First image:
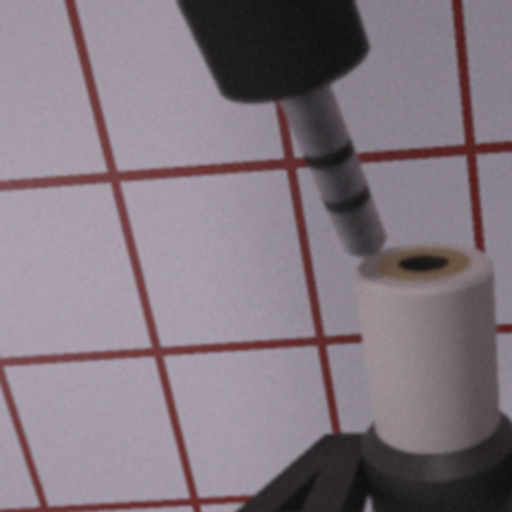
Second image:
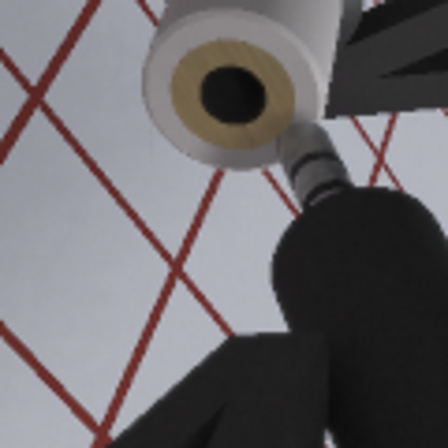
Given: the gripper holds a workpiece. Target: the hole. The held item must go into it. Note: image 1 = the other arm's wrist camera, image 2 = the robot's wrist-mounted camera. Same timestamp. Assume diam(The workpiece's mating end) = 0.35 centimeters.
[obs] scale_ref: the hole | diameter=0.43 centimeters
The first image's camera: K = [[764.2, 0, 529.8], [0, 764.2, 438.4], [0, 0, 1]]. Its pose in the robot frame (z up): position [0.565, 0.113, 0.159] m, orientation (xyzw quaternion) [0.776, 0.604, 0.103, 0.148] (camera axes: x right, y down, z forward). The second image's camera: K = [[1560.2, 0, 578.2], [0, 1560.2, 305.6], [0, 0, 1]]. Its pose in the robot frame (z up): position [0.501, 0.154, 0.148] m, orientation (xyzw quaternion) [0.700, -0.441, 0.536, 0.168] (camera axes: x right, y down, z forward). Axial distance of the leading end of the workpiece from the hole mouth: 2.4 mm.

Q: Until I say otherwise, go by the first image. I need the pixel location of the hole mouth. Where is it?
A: (423,263)
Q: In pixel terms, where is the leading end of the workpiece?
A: (367,248)
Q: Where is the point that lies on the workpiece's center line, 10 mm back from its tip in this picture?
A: (318,125)
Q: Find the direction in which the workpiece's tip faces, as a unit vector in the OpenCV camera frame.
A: [0.17, 0.65, 0.74]
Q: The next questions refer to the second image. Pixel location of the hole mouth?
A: (233,95)
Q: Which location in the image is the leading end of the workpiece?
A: (301,142)
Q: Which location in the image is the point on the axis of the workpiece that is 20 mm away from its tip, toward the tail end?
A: (388,323)
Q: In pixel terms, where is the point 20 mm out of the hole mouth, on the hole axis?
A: (184,272)
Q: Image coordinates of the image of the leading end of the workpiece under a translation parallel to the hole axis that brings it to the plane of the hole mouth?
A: (305,124)
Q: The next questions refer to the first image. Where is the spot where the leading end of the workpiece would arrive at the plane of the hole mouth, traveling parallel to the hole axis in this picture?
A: (371,277)
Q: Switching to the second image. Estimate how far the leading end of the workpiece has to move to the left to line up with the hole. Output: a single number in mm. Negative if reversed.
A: 4.8
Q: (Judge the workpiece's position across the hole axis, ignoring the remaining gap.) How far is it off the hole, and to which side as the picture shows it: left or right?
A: 4.8 mm to the right
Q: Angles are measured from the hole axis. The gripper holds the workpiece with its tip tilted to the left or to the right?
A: The tip is tilted to the left.
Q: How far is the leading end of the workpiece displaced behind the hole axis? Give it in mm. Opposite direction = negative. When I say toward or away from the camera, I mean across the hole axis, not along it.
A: 0.8
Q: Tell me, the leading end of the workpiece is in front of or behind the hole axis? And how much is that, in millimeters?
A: 0.8 mm behind
